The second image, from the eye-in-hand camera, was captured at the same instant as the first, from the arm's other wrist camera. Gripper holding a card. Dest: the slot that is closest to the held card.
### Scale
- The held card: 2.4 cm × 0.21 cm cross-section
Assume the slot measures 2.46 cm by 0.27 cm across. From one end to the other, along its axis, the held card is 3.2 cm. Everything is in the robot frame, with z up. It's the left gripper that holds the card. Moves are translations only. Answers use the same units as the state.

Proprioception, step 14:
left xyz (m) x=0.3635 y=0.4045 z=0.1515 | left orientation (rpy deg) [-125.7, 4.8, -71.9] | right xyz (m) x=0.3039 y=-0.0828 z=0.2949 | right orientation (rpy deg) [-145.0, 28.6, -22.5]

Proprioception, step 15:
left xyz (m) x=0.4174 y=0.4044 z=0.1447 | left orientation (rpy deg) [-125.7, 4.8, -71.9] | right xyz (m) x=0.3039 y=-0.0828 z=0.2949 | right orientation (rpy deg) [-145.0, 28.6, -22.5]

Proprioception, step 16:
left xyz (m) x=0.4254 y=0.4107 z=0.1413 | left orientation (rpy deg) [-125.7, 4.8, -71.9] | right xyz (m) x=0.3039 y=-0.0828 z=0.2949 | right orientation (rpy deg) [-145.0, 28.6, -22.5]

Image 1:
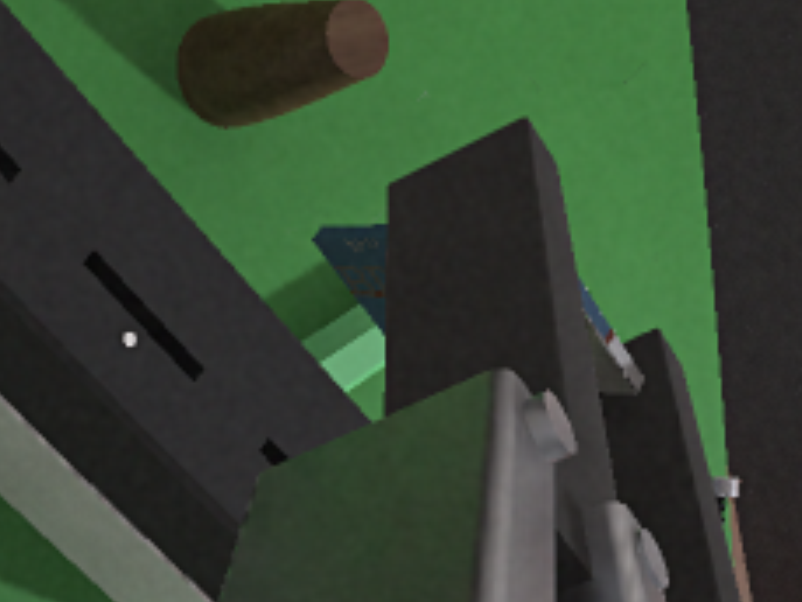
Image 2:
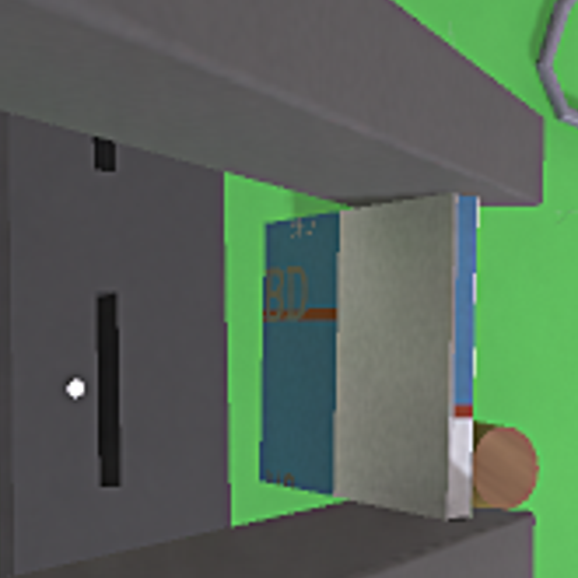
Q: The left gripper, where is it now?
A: x=0.4254 y=0.4107 z=0.1413

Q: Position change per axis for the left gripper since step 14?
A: x=0.0619 y=0.0062 z=-0.0102

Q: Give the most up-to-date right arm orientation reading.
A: [-145.0, 28.6, -22.5]
